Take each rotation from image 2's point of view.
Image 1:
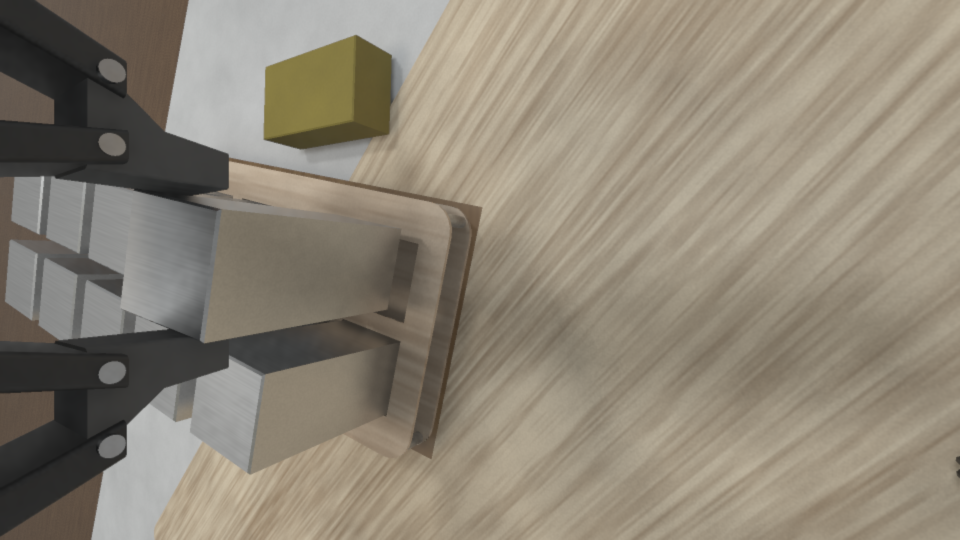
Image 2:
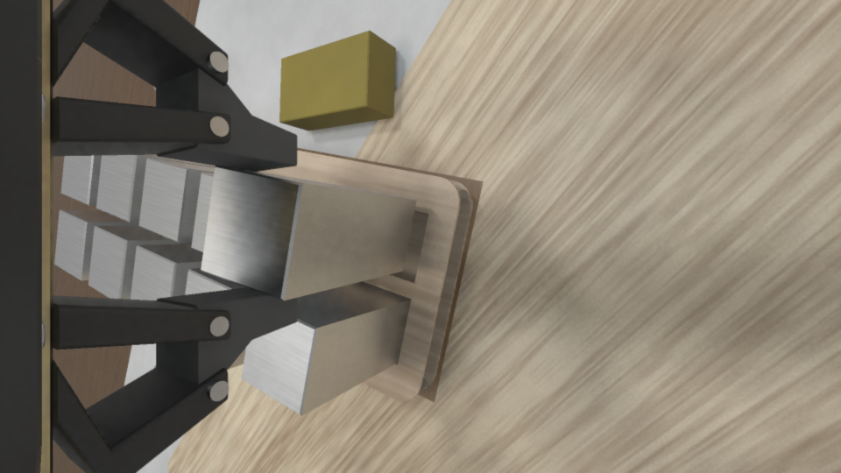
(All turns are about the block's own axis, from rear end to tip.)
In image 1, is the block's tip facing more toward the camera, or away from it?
away

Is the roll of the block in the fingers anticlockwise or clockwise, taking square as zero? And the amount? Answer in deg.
clockwise, 13°
